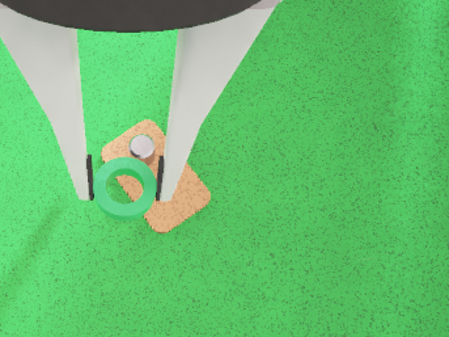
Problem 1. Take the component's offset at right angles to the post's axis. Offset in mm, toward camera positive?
39.9 mm
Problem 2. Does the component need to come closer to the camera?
No.
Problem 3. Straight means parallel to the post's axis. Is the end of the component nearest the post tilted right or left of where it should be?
left
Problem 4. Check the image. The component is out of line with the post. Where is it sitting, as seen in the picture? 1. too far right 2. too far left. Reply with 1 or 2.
2
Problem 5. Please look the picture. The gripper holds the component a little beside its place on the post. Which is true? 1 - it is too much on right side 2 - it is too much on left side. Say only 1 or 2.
2
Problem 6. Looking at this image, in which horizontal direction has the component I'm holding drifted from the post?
To the left.
